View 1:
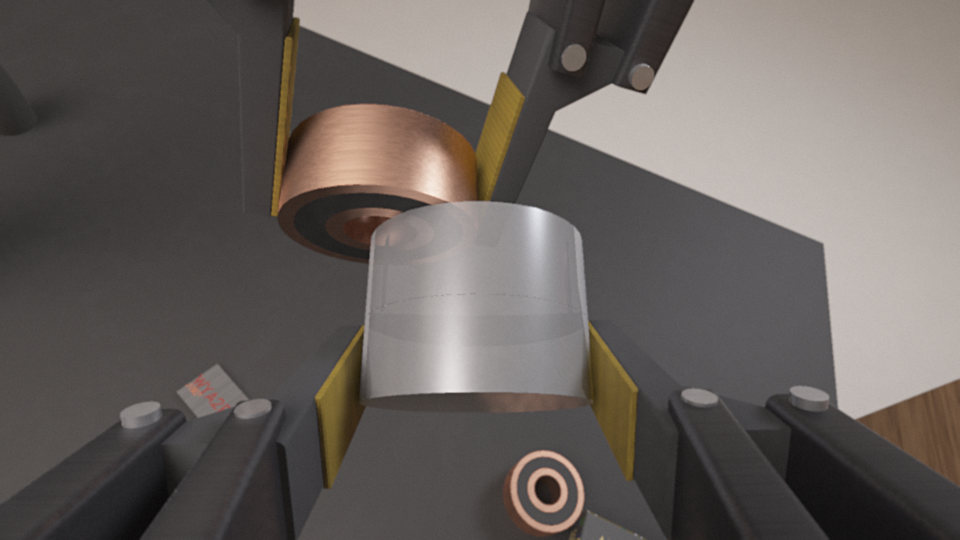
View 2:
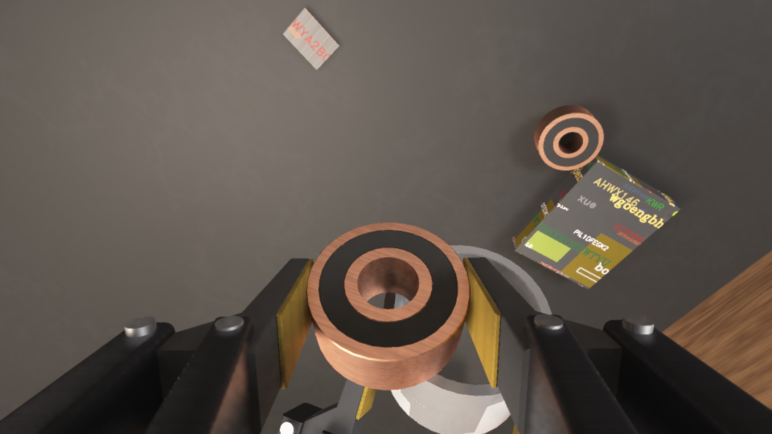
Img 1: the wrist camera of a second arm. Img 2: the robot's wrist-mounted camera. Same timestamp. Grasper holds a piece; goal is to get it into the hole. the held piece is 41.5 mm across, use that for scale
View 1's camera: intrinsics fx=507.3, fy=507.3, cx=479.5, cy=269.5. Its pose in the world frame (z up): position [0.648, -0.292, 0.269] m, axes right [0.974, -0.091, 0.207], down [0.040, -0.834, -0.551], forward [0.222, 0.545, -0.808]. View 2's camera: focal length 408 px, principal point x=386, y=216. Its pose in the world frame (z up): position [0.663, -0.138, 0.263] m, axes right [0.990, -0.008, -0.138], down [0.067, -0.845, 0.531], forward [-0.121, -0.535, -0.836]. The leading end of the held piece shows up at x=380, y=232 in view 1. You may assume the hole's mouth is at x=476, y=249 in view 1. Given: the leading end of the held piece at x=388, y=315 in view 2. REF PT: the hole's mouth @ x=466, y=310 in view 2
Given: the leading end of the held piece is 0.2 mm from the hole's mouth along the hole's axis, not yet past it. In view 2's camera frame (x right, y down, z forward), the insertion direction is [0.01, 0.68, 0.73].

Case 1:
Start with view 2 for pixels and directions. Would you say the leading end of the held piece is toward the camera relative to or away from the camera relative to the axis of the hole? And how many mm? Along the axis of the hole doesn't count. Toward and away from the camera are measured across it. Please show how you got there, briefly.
View 2: leading end at x=388, y=315, hole at x=466, y=310
View 1: leading end at x=380, y=232, hole at x=476, y=249
Let g be the gap along the axis, d the offset away from view 2's camera, and s the offset to the right in view 2
s ≈ -21.8 mm
In view 2 it looks -8.0 mm out along the axis: 0.53 g + 0.84 d + 0.14 s = -8.0
In view 1 it looks 3.7 mm out along the axis: 0.93 g - 0.37 d - 0.06 s = 3.7
Solving: g = 0.2 mm, d = -6.0 mm
Answer: Toward, 6.0 mm
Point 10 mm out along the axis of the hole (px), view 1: x=476, y=210
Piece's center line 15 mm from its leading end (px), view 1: x=384, y=170
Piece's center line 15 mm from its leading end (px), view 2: x=388, y=286
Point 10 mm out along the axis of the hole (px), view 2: x=471, y=290
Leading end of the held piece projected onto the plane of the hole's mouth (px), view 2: x=388, y=316
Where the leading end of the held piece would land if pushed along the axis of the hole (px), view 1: x=380, y=232
